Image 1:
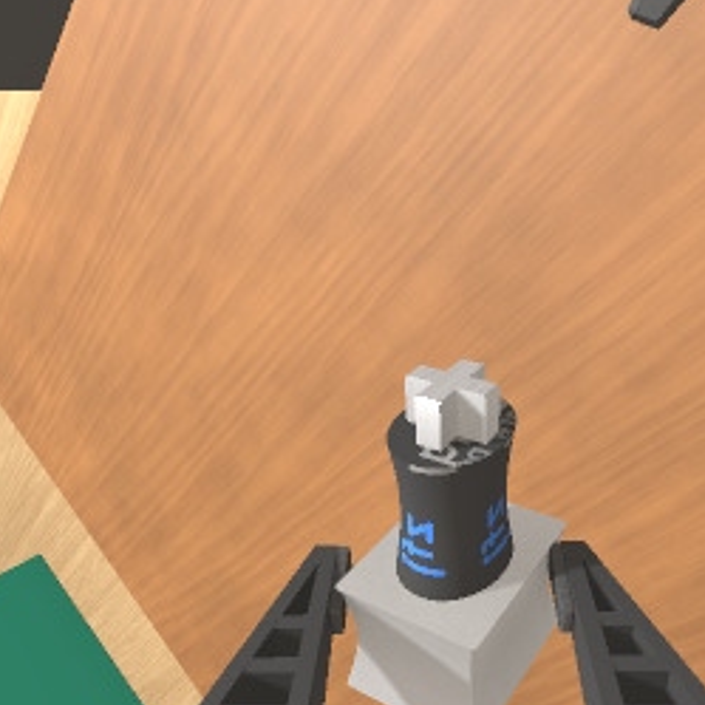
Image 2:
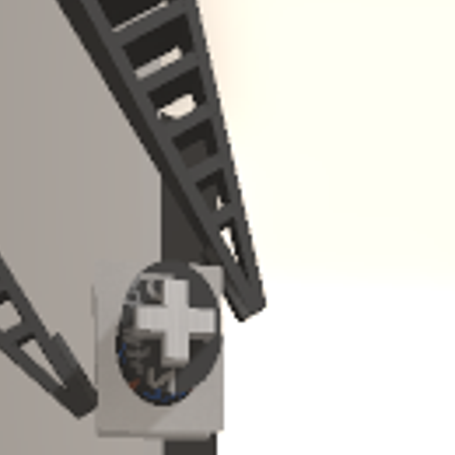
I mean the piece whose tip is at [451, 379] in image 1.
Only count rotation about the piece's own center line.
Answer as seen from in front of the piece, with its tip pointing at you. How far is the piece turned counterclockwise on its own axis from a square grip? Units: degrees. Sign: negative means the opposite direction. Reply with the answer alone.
-31

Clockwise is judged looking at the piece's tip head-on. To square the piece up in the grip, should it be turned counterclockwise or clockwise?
Counterclockwise

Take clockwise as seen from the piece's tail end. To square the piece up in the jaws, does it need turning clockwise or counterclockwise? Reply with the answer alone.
Clockwise
